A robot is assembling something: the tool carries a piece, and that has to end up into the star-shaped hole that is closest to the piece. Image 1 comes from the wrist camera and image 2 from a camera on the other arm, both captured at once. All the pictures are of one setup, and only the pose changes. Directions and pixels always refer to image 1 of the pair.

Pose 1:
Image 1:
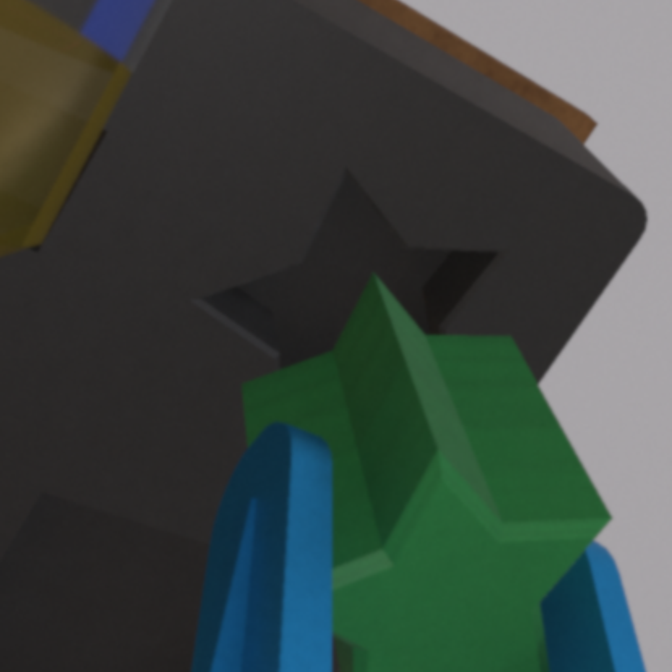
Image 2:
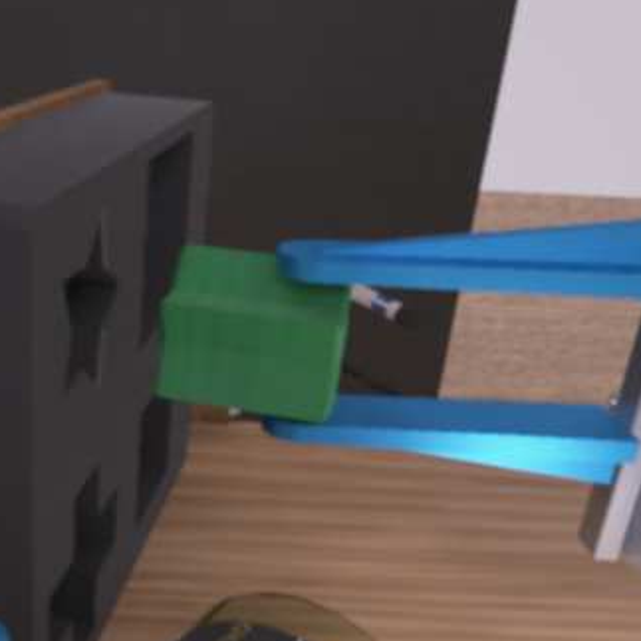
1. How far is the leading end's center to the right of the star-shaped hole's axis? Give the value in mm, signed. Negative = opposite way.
0.0
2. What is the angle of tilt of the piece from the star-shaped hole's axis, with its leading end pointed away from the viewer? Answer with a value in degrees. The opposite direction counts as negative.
0.0
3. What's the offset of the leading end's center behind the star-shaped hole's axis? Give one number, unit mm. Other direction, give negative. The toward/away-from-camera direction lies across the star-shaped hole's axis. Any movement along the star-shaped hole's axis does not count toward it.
0.0
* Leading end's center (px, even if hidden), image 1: (381, 390)
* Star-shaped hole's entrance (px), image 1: (359, 319)
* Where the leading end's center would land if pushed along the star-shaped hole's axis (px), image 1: (359, 319)

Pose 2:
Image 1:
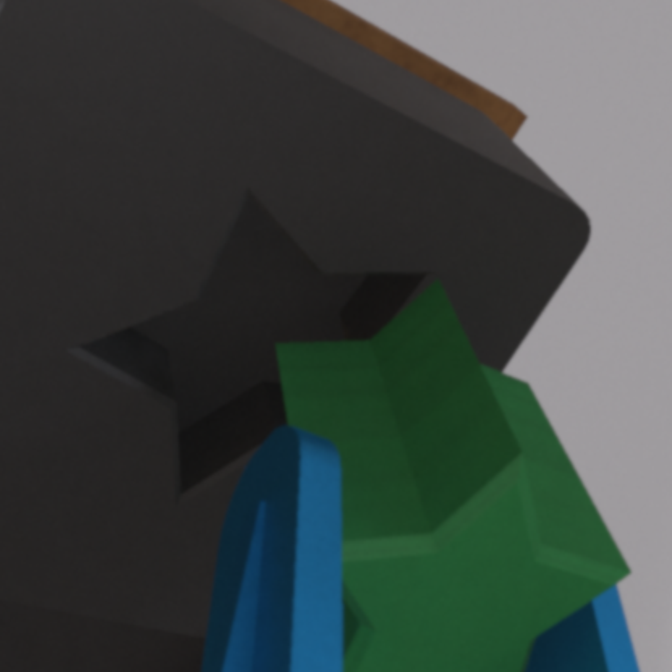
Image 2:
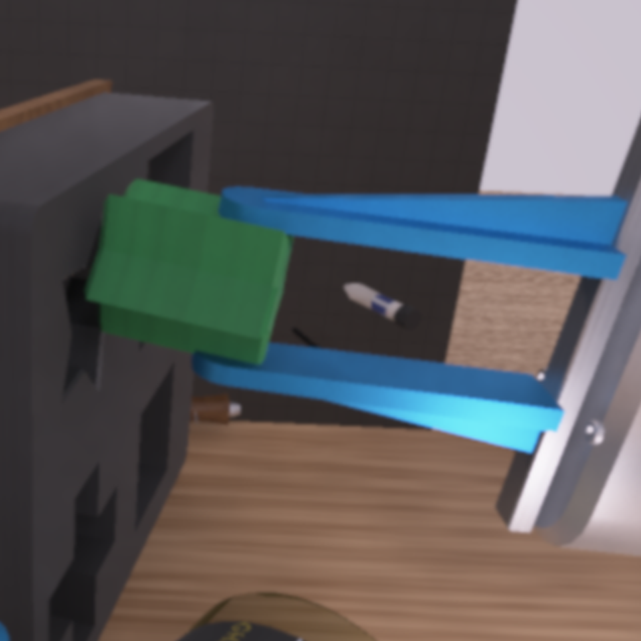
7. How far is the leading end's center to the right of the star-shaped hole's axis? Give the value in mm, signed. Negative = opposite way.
12.3
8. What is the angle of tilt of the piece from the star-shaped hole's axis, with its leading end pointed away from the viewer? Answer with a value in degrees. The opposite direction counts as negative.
3.5
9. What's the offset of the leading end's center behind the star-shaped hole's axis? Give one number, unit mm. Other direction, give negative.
9.7
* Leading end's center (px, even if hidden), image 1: (392, 395)
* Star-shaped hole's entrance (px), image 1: (269, 358)
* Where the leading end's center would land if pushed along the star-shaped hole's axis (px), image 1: (383, 376)

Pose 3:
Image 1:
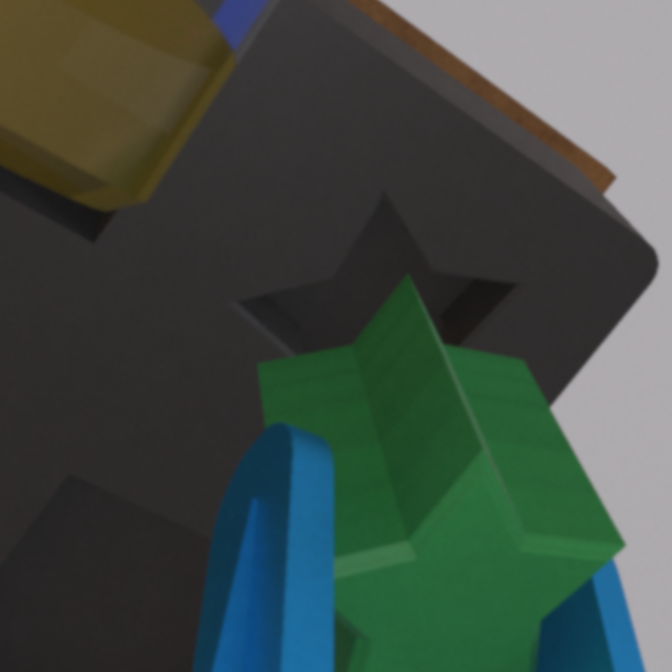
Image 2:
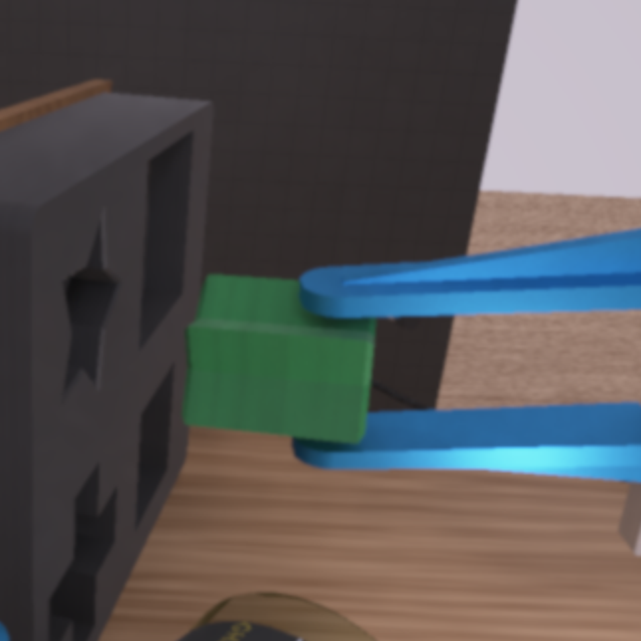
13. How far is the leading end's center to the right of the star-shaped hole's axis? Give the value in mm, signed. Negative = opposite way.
-1.2
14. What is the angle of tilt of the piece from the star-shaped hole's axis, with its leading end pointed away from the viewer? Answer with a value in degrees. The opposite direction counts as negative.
-3.0
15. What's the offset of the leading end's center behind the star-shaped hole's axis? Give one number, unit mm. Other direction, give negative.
-5.7
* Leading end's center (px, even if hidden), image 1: (388, 393)
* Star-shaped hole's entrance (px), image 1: (381, 336)
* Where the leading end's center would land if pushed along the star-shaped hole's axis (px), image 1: (365, 305)

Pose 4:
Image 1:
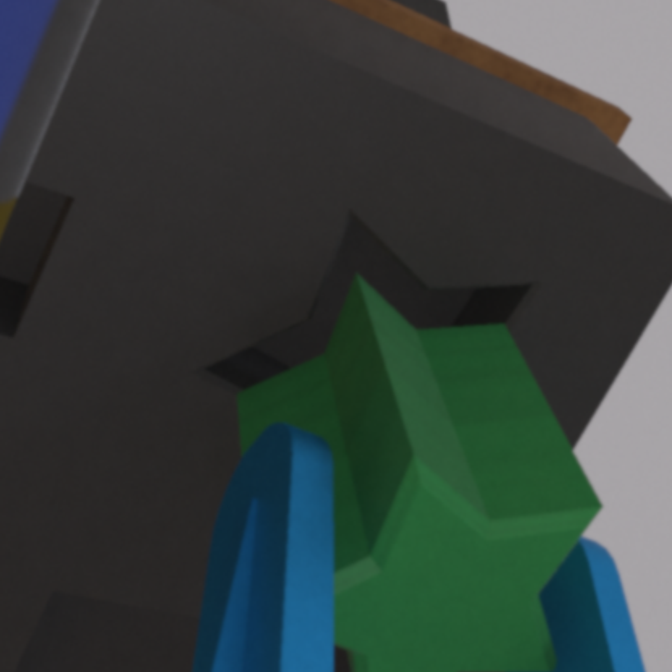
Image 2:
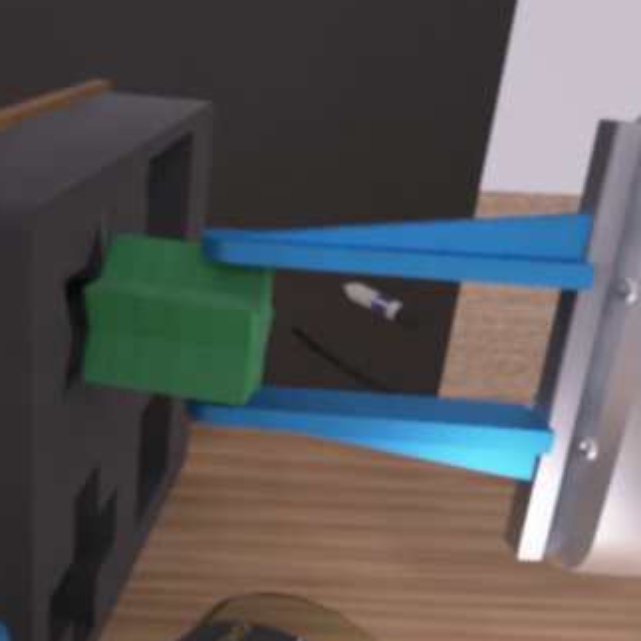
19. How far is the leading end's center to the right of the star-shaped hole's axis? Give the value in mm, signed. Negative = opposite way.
-1.0
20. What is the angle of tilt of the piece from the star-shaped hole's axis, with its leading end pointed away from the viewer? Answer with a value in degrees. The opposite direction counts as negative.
-0.1
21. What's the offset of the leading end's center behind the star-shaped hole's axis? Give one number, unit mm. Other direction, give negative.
1.2
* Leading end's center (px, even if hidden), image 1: (379, 388)
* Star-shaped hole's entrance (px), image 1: (383, 373)
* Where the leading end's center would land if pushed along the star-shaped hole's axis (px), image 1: (378, 383)
